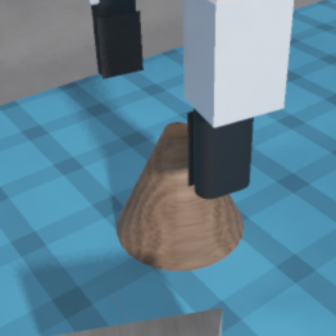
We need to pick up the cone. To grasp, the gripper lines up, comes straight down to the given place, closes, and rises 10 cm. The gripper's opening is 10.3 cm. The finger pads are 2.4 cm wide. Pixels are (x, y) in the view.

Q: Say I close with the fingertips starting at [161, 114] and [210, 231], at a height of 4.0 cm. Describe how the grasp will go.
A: It's held firmly, and lifts cleanly.
